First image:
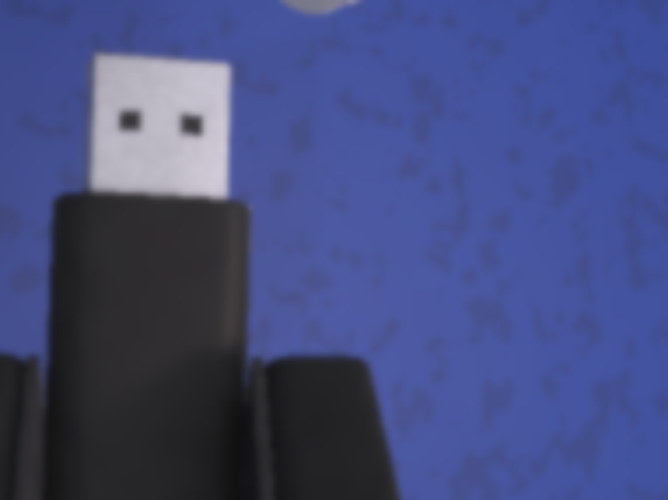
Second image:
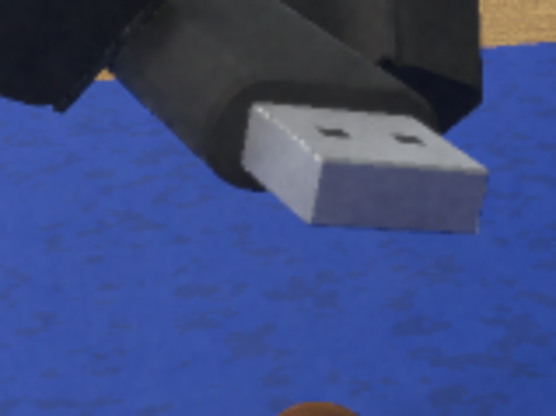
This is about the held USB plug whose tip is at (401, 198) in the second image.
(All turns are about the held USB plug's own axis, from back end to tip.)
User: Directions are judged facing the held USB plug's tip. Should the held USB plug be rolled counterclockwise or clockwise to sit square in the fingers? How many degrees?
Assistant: clockwise, 12°

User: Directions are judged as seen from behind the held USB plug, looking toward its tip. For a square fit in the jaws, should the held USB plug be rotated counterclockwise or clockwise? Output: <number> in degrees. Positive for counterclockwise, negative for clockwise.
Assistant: +12

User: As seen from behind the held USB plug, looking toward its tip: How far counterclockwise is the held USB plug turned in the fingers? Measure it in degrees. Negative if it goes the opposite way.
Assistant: -12
